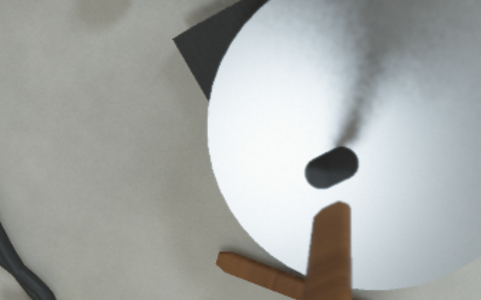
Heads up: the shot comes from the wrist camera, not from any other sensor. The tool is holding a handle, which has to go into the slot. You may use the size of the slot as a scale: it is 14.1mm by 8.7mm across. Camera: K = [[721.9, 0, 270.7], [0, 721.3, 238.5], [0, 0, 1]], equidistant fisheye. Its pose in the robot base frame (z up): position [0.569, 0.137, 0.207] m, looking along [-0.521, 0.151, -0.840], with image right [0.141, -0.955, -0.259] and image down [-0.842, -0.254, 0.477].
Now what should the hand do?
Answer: It's lined up and straight, so slide it straight in.
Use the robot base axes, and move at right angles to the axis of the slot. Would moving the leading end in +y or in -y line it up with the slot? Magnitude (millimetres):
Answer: +y, 1 mm
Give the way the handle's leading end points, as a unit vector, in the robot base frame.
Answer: [-0.12, 0.15, -0.98]
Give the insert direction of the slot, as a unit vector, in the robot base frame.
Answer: [-0.12, 0.15, -0.98]
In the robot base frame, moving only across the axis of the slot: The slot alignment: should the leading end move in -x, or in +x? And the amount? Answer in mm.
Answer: +x, 1 mm
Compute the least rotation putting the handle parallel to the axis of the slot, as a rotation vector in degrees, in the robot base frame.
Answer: [0, 0, 0]
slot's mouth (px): (331, 168)
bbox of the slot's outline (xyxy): [303, 146, 359, 189]
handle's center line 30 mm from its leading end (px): (328, 269)
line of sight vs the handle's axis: 21°
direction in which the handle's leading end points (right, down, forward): [0.10, -0.40, 0.91]
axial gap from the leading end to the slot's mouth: 22 mm
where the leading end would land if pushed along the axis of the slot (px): (333, 174)
